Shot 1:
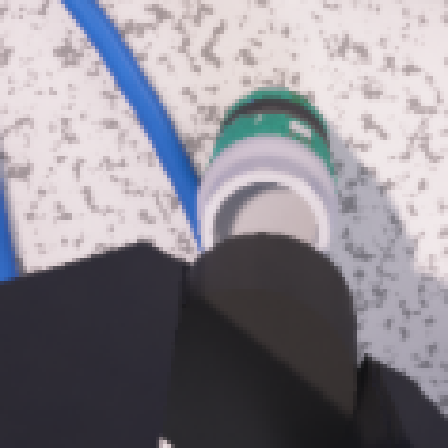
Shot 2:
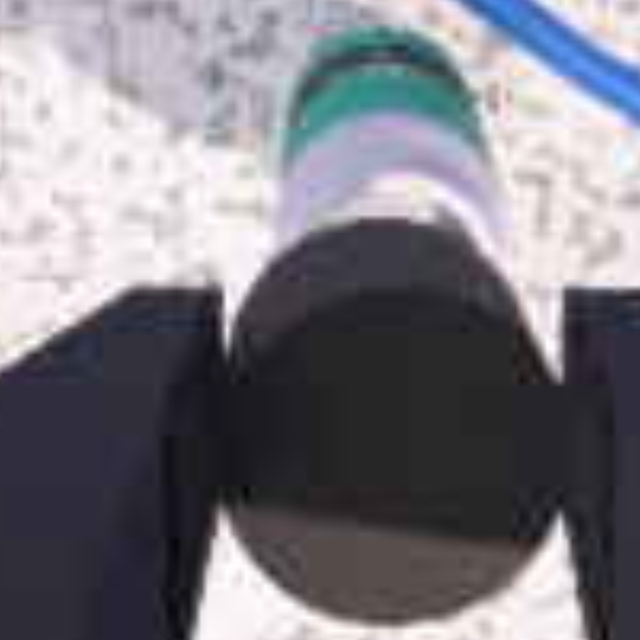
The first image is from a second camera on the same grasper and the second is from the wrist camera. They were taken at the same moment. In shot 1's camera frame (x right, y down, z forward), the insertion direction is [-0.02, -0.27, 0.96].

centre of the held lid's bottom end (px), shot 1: (264, 318)
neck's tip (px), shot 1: (265, 233)
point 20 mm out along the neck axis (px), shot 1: (261, 271)
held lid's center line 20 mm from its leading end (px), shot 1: (251, 379)
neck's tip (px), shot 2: (395, 278)
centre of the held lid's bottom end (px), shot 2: (380, 365)
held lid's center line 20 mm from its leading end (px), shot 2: (395, 448)
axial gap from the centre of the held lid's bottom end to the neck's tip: 32.0 mm
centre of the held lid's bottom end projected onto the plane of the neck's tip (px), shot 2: (374, 255)
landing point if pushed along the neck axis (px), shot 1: (269, 251)

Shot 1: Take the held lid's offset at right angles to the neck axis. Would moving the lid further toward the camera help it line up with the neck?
Yes

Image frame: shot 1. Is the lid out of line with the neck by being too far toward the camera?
No

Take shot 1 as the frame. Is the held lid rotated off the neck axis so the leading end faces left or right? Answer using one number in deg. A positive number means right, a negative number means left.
3

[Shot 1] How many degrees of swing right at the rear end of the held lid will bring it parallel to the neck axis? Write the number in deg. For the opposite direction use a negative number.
3

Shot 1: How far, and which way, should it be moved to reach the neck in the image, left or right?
1.0 mm left
